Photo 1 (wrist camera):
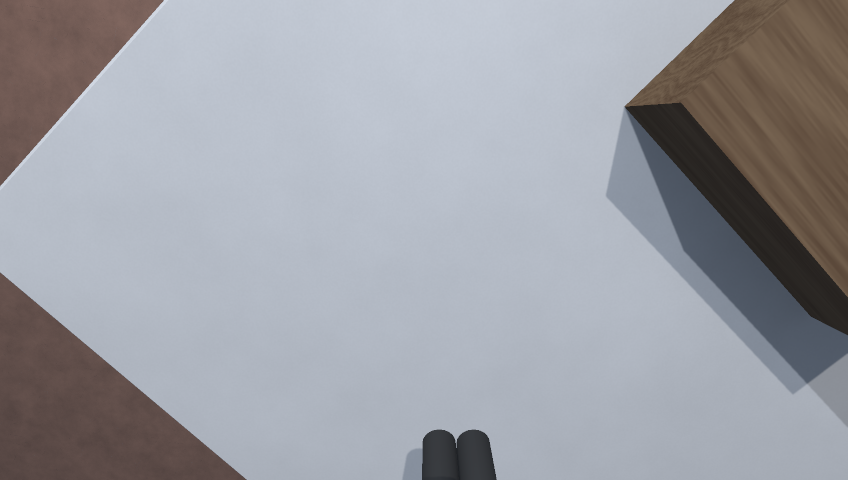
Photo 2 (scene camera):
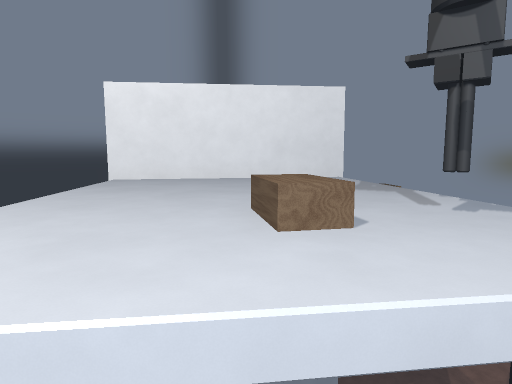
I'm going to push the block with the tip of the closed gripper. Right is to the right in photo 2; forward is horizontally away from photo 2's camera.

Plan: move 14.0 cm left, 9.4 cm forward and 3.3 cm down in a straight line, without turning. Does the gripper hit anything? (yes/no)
no
